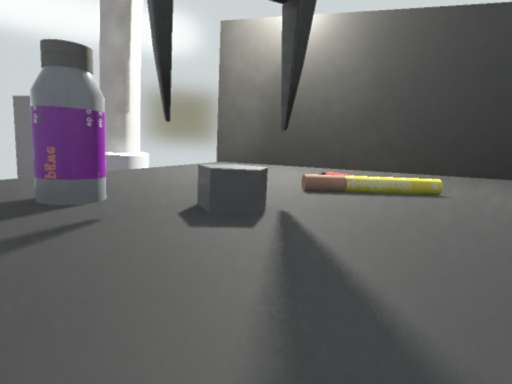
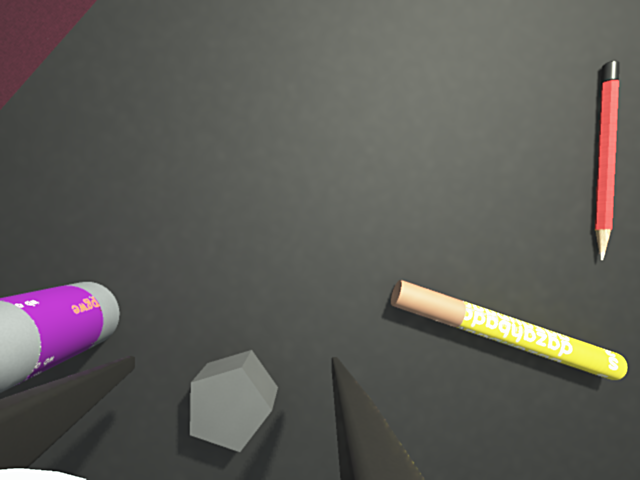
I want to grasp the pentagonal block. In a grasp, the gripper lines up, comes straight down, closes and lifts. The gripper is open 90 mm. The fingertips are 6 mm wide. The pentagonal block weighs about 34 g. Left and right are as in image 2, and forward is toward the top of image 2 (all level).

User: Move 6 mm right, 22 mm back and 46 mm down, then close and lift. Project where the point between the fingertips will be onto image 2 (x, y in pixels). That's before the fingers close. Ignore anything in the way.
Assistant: (264, 369)

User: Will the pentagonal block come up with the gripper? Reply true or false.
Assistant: true

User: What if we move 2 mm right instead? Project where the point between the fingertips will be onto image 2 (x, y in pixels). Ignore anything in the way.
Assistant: (238, 362)

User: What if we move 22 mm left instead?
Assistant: (186, 362)

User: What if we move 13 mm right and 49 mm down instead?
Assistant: (275, 330)

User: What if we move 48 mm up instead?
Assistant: (192, 424)

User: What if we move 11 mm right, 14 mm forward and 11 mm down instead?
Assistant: (260, 326)

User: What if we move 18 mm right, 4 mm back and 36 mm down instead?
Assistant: (281, 344)
